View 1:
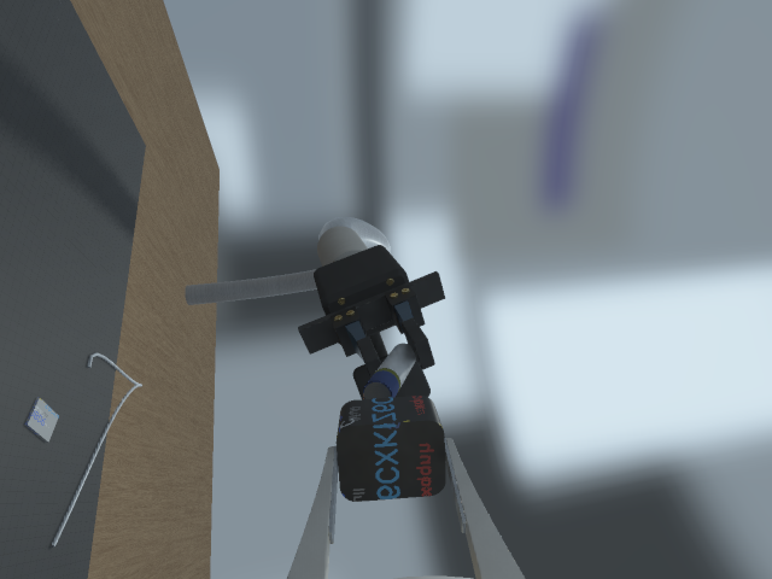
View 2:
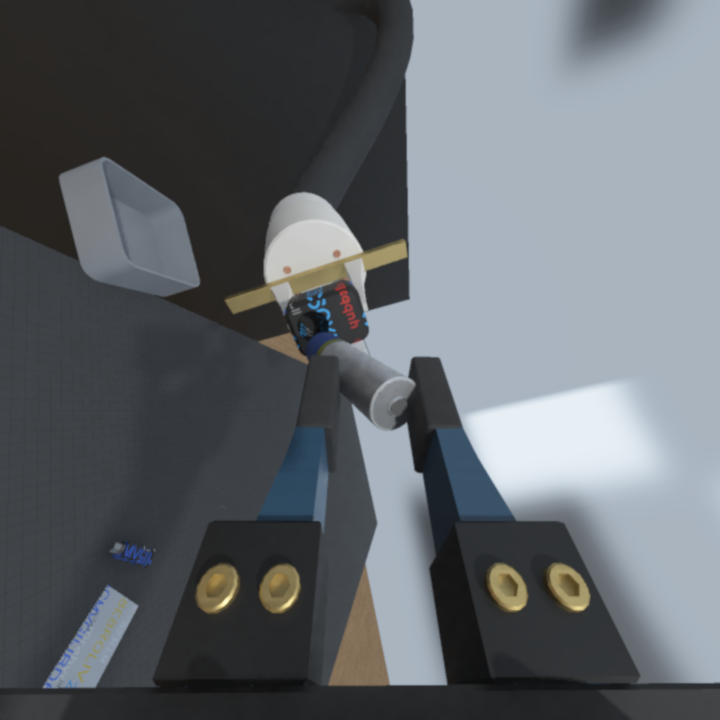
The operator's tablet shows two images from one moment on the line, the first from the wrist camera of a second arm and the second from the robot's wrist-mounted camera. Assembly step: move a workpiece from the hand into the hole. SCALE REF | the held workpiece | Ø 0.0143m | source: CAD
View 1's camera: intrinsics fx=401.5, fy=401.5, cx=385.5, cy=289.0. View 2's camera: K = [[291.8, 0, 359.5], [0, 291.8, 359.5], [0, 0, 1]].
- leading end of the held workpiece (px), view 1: (377, 395)
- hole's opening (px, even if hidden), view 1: (370, 433)
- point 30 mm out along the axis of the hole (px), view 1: (370, 398)
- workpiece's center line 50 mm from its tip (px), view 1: (404, 354)
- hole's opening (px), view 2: (313, 326)
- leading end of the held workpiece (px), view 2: (323, 350)
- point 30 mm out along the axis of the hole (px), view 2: (312, 349)
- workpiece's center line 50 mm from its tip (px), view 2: (396, 405)
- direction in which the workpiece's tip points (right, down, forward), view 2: [-0.46, -0.29, 0.84]
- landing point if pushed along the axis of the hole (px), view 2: (322, 329)
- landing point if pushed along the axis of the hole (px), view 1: (378, 425)

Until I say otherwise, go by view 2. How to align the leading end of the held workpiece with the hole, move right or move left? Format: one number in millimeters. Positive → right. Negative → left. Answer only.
-4

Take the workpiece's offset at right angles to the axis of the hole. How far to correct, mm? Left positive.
4 mm

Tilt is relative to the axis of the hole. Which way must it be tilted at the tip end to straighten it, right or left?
right

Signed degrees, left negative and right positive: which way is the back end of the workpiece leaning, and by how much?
+19°

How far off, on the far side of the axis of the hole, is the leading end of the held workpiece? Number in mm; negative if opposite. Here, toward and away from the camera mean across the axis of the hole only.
2

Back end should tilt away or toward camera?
away

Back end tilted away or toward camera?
toward

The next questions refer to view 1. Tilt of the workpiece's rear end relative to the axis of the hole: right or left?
right

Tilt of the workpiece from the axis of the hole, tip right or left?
left
